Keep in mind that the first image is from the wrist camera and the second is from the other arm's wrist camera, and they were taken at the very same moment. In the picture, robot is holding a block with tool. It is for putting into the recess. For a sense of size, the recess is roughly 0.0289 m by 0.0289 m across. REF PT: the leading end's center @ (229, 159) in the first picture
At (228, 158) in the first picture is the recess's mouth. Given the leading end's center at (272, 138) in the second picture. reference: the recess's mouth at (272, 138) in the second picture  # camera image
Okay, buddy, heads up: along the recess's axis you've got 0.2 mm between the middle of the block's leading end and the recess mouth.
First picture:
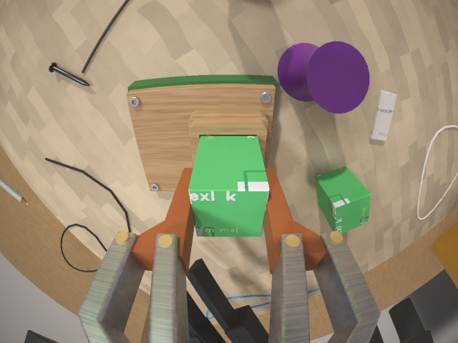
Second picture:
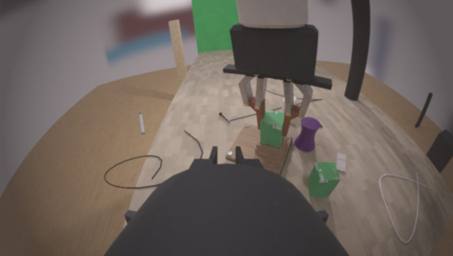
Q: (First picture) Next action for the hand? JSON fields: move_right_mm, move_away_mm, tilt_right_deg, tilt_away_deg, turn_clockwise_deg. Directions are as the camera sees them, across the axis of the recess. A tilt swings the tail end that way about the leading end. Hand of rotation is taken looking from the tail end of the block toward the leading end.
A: {"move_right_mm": -0.3, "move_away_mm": 0.0, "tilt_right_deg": 0, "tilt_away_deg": 0, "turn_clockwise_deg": 0}
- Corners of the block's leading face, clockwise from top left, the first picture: (201, 136), (256, 136), (252, 178), (205, 178)
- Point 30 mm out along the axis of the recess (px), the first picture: (228, 198)
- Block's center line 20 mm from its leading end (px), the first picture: (229, 183)
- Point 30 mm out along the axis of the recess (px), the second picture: (273, 123)
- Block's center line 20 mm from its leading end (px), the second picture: (273, 128)
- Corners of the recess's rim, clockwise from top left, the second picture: (266, 129), (284, 133), (279, 148), (259, 142)
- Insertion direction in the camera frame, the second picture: [0.15, 0.71, 0.69]
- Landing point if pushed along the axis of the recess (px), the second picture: (272, 138)
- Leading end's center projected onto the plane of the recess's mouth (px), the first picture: (228, 158)
